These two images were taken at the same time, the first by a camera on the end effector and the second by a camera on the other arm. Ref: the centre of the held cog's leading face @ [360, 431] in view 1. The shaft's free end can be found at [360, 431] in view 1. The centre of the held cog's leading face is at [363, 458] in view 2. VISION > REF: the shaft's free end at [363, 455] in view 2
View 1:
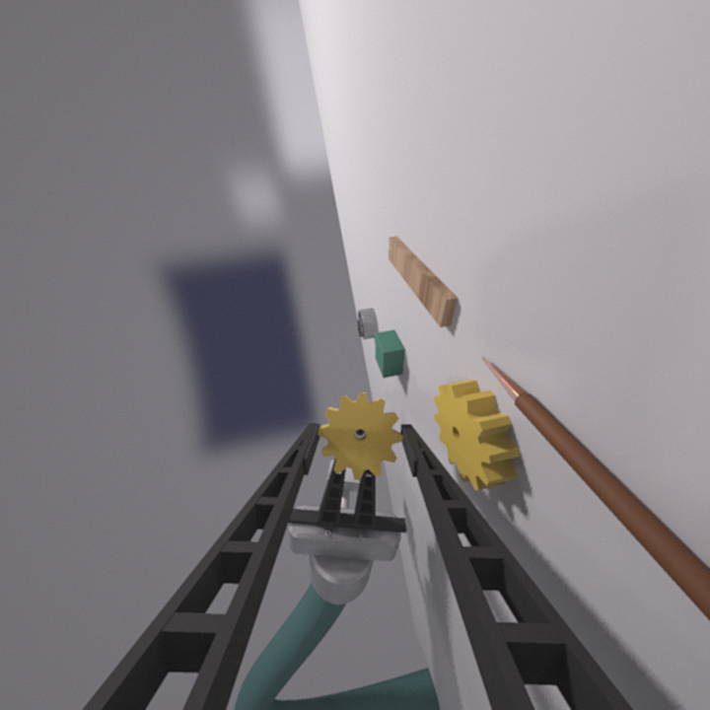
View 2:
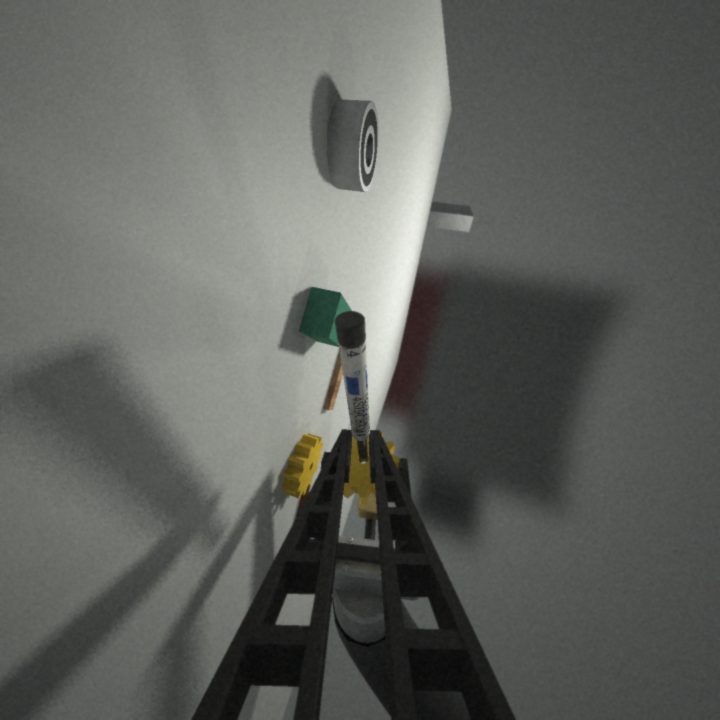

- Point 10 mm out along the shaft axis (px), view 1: [360, 433]
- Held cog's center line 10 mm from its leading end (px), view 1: [360, 434]
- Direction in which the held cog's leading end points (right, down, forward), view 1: [0.02, 0.14, 0.99]
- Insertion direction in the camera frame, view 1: [0.02, 0.14, 0.99]
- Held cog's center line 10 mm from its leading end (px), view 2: [364, 464]
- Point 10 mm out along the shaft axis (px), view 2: [363, 461]
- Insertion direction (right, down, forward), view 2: [-0.05, -0.72, -0.70]
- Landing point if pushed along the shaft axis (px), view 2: [363, 453]
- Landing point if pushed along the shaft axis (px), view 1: [360, 429]
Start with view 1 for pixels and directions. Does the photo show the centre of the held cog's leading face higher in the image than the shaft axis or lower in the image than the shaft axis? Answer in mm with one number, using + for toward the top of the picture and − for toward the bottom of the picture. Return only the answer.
1
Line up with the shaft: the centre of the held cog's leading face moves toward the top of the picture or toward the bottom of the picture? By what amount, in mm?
1 mm down
